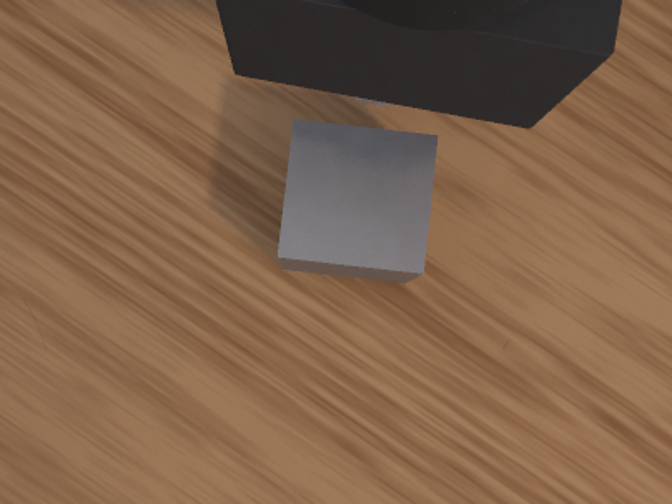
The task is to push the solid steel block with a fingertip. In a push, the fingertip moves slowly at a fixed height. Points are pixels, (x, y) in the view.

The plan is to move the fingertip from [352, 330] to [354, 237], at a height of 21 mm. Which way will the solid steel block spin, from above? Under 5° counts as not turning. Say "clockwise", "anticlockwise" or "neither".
neither
